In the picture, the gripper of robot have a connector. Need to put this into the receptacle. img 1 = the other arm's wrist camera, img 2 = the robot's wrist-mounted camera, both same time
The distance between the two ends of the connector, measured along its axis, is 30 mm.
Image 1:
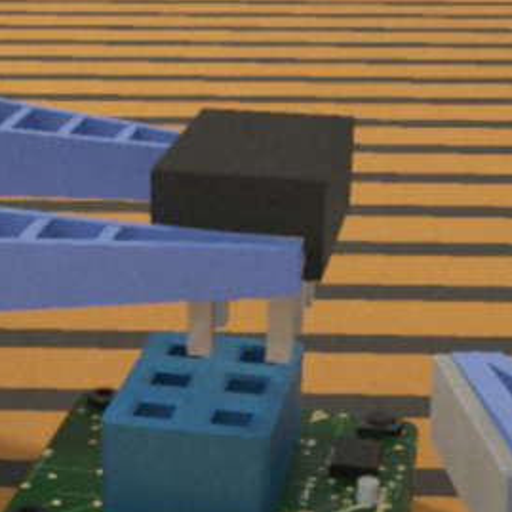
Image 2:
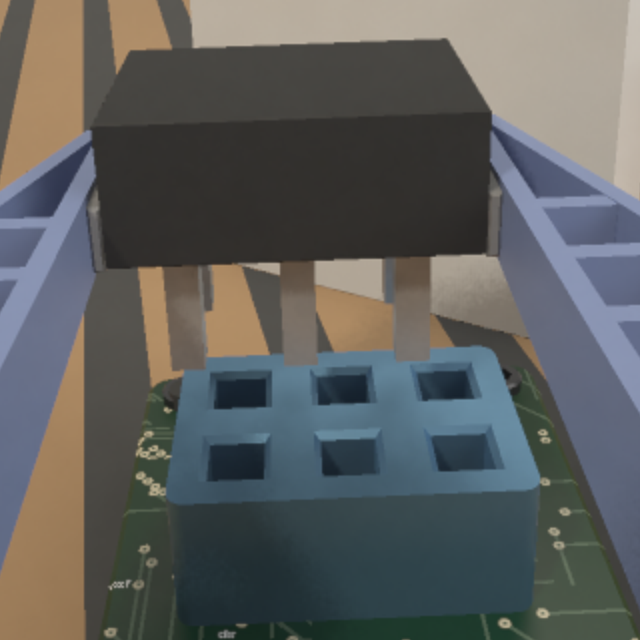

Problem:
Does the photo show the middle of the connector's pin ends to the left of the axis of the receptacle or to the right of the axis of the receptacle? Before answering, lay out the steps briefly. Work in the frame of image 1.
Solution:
Lower end at (253, 326), receptacle at (207, 380)
Gap along the axis ≈ 7.9 mm
Pushed straight in, it lands at (251, 371)
Its miss has a component of 43.8 px right
Scale that way ≈ 6.28 px/mm
Offset = 43.8 / 6.28 = 7.0 mm
=> Right
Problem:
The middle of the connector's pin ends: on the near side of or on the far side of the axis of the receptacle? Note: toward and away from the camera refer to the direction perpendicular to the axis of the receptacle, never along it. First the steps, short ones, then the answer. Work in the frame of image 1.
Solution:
Image 1: lower end at (253, 326), receptacle at (207, 380)
Image 2: lower end at (299, 326), receptacle at (345, 416)
Let g be the gap along the axis, d the offset away from image 1's camera, and s the offset to the right in image 1
s ≈ 7.0 mm
In image 1 it looks 8.7 mm out along the axis: 0.92 g + 0.4 d - 0.01 s = 8.7
In image 2 it looks -5.1 mm across the axis (right is positive): -0.98 d - 0.22 s = -5.1
Solving: g = 8.0 mm, d = 3.6 mm
=> Far side
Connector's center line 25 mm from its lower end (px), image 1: (257, 172)
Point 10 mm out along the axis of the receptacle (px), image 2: (344, 338)
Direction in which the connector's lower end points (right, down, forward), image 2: [0.03, 0.93, 0.36]
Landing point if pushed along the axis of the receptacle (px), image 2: (301, 385)
